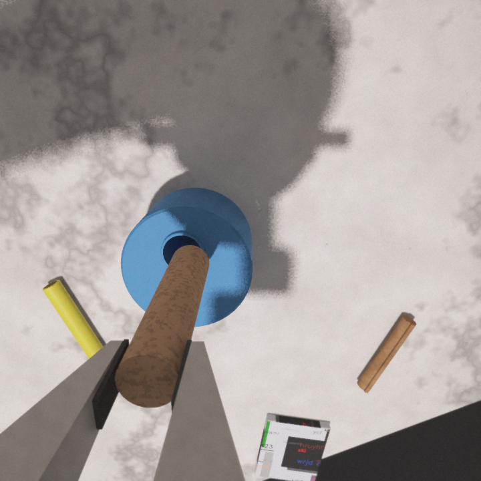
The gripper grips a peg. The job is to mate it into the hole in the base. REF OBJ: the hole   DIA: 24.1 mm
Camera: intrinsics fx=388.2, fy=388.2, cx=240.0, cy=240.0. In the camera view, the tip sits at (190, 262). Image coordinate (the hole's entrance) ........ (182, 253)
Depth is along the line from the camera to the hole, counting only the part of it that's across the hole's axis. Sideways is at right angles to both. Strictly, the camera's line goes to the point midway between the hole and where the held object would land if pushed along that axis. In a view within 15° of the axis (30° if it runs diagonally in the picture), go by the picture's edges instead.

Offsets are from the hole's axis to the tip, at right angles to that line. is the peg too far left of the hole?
no
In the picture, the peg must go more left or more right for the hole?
More left
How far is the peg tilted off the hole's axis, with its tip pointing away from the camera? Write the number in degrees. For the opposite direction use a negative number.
0
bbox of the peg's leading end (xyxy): [172, 245, 209, 279]
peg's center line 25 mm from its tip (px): (183, 281)
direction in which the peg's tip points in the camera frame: [0.02, -0.34, 0.94]
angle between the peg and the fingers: 0°
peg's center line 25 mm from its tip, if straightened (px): (183, 281)
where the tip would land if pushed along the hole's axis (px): (193, 254)
